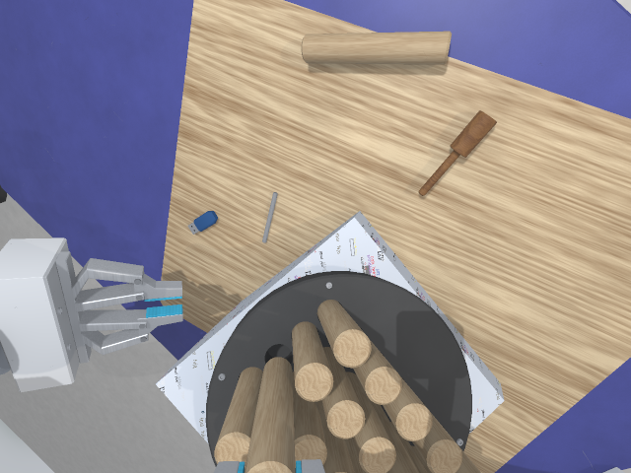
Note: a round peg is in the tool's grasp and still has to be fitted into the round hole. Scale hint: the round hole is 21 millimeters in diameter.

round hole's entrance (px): [278, 358]
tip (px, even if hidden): [277, 370]
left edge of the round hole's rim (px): [264, 357]
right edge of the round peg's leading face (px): [290, 370]
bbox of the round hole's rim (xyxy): [264, 344, 292, 371]
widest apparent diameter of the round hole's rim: 29 px
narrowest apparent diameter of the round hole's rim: 27 px
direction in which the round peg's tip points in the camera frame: [-0.09, 0.02, 1.00]
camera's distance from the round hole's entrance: 25.4 cm
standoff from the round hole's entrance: 16.3 mm
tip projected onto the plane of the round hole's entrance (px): [278, 361]
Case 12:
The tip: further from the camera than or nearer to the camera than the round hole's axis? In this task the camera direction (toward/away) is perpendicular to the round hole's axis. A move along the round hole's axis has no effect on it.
further
